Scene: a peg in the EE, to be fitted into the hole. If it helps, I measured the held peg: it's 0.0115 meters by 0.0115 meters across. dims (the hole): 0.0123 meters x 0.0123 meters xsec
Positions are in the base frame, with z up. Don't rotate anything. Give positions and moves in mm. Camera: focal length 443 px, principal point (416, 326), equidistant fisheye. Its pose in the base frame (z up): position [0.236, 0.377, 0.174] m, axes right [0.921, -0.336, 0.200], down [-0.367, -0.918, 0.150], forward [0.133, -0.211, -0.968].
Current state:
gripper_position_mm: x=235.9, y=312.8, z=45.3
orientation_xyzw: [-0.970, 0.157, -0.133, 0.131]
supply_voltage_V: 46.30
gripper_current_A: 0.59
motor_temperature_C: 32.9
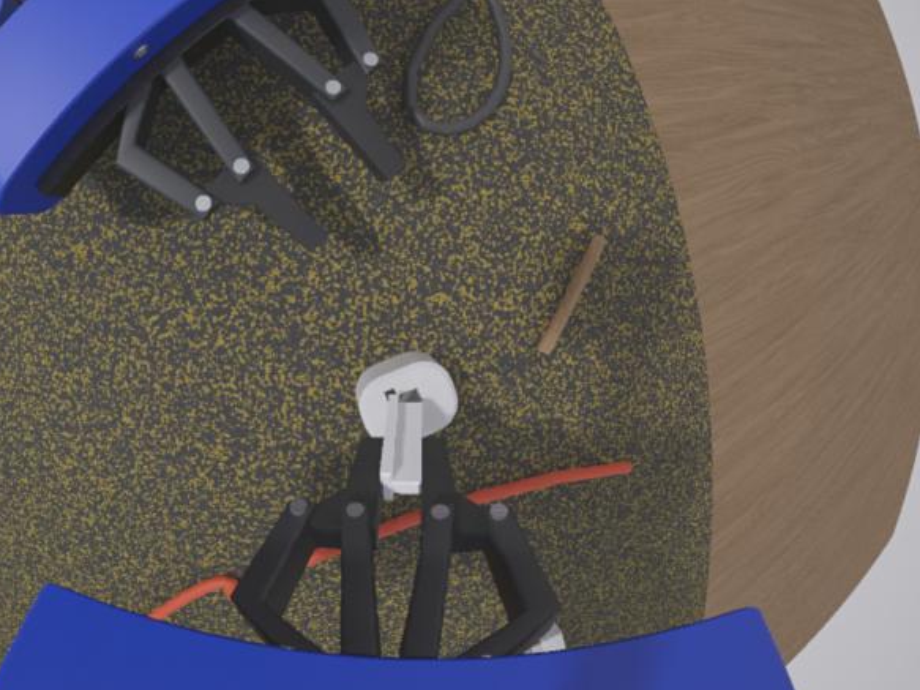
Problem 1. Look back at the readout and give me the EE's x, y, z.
x=235.9, y=312.8, z=45.3
